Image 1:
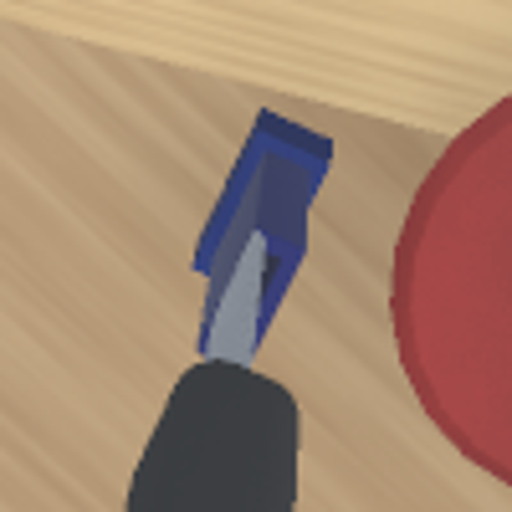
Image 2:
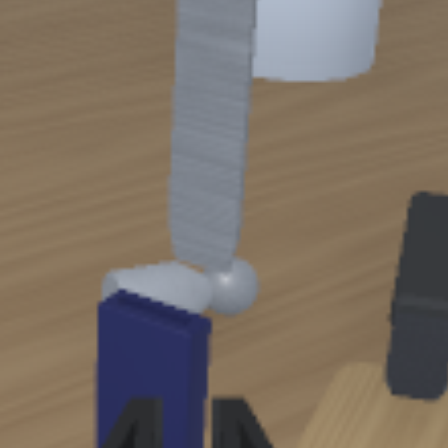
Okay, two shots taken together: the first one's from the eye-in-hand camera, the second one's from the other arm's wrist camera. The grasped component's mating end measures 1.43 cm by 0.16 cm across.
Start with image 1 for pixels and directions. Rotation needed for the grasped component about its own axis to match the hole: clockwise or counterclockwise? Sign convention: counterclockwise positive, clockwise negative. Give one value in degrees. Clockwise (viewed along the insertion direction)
-1

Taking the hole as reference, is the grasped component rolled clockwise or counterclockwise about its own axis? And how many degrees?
Counterclockwise, 1 deg

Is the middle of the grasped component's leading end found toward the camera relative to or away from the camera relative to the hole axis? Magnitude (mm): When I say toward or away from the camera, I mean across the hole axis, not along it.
Toward, 8 mm
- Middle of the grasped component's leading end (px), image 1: [240, 266]
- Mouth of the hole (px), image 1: [250, 302]
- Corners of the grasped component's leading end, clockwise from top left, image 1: [254, 230], [260, 232], [226, 303], [221, 300]
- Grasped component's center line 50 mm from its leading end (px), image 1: [222, 395]
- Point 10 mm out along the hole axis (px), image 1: [247, 325]
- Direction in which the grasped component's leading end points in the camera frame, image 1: [0.07, -0.36, 0.93]
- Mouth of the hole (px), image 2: [154, 310]
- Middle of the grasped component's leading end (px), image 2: [201, 265]
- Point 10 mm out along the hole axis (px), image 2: [156, 262]
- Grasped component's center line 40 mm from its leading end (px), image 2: [214, 55]
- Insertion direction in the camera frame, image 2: [-0.05, 0.90, 0.44]
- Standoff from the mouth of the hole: 10 mm
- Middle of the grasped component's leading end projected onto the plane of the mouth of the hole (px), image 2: [199, 312]
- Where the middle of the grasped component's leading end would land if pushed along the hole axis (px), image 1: [243, 246]
